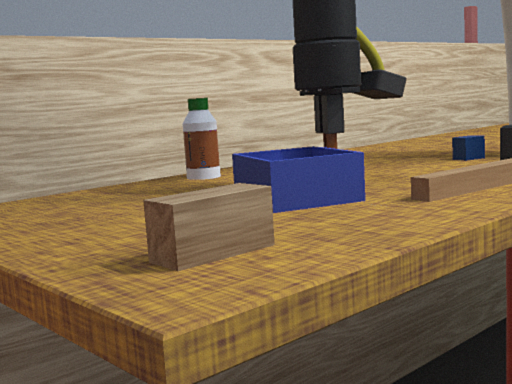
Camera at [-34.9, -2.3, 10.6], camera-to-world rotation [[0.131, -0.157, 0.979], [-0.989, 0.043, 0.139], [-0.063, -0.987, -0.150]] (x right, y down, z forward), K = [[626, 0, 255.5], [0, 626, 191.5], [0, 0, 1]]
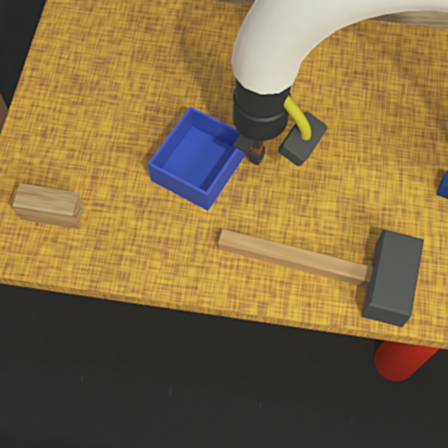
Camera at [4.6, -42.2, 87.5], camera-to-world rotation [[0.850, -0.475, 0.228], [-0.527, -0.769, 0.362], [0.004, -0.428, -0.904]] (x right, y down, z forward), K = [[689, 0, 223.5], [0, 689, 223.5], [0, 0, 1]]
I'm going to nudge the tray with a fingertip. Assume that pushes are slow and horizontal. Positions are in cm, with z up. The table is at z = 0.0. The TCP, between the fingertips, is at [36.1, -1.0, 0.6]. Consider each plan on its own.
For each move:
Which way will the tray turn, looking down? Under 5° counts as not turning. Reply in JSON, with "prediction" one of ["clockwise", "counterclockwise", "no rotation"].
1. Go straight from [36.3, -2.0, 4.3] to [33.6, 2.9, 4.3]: {"prediction": "counterclockwise"}
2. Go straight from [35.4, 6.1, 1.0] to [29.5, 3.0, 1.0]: {"prediction": "no rotation"}
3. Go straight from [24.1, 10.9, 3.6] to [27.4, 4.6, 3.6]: {"prediction": "no rotation"}
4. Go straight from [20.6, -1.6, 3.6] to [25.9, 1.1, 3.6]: {"prediction": "no rotation"}
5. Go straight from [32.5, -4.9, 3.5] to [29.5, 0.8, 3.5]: {"prediction": "no rotation"}
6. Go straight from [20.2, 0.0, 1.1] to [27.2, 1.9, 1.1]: {"prediction": "no rotation"}
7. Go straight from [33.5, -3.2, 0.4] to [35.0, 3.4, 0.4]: {"prediction": "counterclockwise"}
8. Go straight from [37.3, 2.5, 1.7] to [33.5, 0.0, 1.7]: {"prediction": "clockwise"}
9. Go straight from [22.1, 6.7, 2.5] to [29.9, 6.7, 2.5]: {"prediction": "clockwise"}
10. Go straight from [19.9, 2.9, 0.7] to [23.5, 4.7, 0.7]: {"prediction": "clockwise"}
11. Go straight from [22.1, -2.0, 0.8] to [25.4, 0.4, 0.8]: {"prediction": "no rotation"}
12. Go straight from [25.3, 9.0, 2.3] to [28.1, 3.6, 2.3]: {"prediction": "no rotation"}
